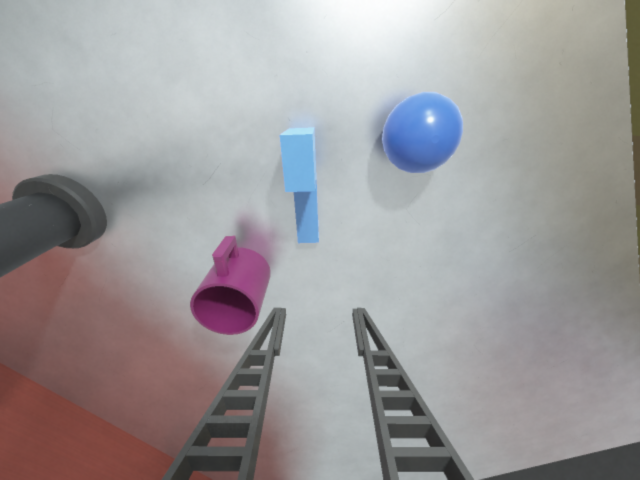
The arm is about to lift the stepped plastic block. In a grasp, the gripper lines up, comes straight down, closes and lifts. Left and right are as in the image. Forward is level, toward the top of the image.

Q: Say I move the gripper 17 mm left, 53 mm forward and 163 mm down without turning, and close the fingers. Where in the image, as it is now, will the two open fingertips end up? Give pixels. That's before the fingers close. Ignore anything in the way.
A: [285, 155] and [320, 156]

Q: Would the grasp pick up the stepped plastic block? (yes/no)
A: yes

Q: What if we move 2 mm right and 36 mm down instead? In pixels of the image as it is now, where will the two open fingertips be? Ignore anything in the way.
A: [295, 271] and [348, 272]

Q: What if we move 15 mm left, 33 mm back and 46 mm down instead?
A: [275, 300] and [322, 300]

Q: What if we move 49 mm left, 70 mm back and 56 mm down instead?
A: [241, 326] and [283, 326]

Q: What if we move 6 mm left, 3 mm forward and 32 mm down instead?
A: [282, 271] and [337, 272]

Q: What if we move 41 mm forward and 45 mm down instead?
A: [290, 208] and [348, 208]

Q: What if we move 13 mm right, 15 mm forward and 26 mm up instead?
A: [308, 328] and [393, 329]

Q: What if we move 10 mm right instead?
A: [304, 311] and [370, 311]

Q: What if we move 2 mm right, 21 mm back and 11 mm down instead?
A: [293, 324] and [351, 325]
